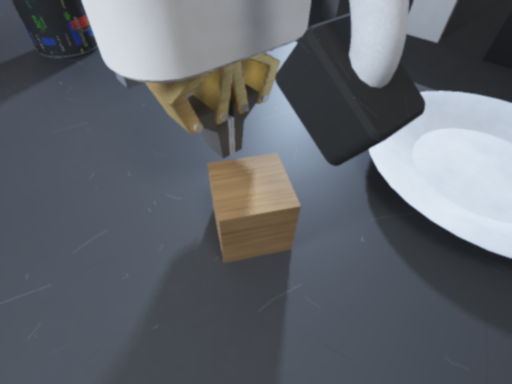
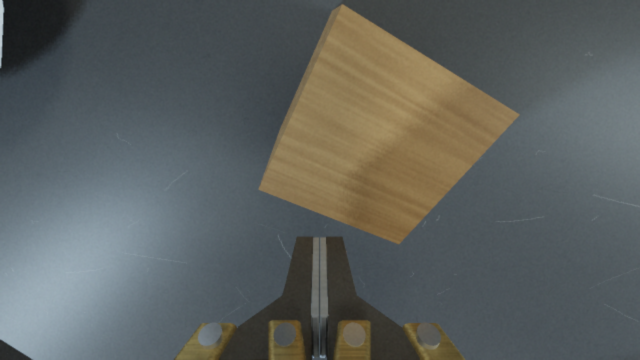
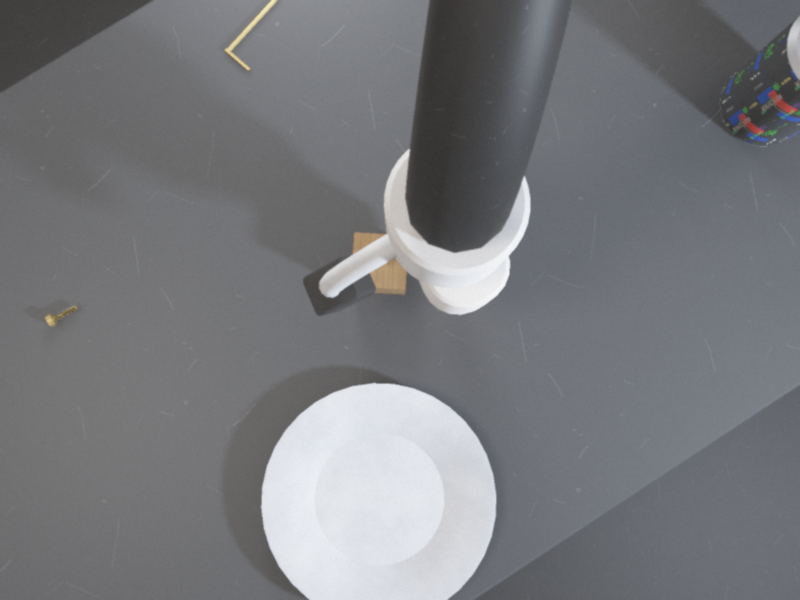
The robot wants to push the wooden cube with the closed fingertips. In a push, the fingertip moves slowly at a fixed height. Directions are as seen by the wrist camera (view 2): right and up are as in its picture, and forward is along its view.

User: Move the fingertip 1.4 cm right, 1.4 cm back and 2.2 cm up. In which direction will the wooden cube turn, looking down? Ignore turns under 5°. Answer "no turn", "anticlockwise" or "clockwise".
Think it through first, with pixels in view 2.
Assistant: The push goes from (319, 258) to (368, 192).
In view 2, it goes mostly up.
The center of mass is at (364, 123). Projected to the push's height, it's at (371, 139).
The push's line passes right of the center of mass.
Pushing up, right of the center of mass, turns it counterclockwise.
Answer: anticlockwise
